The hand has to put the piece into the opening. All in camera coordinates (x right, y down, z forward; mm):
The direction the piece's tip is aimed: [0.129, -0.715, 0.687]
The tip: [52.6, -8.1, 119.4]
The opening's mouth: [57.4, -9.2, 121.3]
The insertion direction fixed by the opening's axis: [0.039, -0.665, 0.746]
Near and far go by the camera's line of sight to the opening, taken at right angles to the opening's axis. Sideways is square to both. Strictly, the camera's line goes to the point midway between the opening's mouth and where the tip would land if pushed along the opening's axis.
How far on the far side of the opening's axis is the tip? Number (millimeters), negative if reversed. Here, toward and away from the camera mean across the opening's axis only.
-3.1
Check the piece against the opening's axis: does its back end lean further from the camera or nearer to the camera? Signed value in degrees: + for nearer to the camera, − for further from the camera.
-1
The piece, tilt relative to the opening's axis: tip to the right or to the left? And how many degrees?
Right, 7°
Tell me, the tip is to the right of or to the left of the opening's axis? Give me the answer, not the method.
Left
